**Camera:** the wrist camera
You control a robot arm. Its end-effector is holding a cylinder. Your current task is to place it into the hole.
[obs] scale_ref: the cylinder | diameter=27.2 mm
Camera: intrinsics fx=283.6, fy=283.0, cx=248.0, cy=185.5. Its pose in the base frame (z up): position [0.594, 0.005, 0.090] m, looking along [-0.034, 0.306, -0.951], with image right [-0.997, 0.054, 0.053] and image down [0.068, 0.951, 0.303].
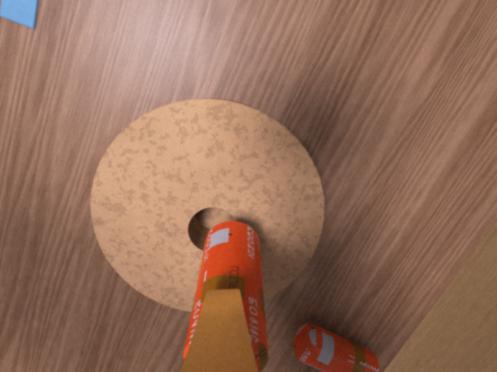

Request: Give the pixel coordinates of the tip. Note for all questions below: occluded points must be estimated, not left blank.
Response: (232, 241)
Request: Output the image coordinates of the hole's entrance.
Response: (213, 230)
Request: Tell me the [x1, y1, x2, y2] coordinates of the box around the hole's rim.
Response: [187, 207, 238, 252]
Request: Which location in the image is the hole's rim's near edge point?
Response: (214, 207)
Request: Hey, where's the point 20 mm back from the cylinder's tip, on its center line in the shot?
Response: (231, 268)
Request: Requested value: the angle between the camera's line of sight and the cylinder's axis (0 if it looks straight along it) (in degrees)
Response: 37.7°
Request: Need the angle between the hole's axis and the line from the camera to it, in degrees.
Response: 26.8°
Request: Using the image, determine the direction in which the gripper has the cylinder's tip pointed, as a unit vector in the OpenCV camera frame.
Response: [-0.02, -0.45, 0.89]
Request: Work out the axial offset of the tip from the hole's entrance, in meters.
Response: 0.0123 m
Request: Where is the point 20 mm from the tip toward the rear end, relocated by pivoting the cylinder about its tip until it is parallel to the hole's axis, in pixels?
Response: (232, 263)
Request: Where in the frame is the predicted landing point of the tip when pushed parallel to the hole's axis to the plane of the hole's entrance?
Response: (232, 230)
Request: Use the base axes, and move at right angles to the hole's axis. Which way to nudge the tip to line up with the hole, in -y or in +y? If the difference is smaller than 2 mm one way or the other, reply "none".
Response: none
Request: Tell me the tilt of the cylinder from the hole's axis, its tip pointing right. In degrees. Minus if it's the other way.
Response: +1.3
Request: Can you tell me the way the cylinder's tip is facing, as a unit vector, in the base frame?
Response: [-0.05, -0.15, -0.99]
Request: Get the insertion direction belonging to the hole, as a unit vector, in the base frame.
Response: [0.00, 0.00, -1.00]
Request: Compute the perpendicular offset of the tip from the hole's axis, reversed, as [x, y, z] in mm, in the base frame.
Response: [10.5, -0.6, 0.0]
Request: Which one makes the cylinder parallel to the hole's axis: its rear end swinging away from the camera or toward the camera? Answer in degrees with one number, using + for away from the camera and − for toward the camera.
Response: -9.1
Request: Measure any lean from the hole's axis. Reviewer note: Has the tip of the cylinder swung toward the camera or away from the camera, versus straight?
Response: The tip has swung 9.1° toward the camera.
